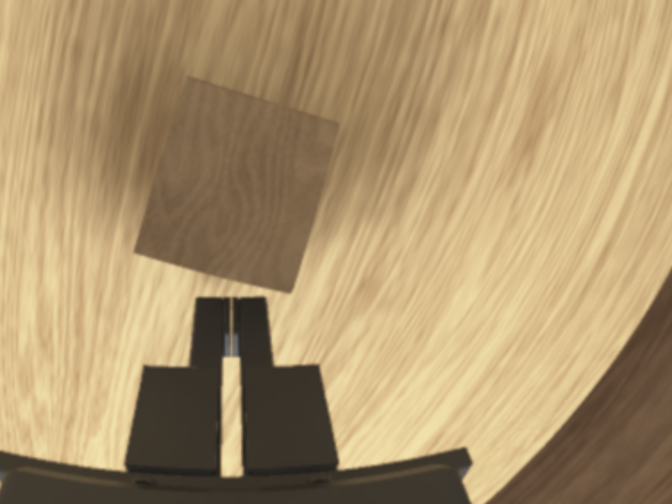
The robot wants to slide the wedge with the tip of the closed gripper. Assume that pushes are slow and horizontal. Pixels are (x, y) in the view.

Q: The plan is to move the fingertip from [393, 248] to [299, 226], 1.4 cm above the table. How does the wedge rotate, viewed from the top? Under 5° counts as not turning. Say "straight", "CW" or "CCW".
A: straight
